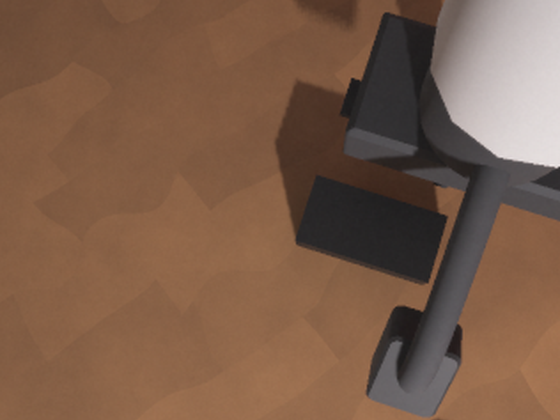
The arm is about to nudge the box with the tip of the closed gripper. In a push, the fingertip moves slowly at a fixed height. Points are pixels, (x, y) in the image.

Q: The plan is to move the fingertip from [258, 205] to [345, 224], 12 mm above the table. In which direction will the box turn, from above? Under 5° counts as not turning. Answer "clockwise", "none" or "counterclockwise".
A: none
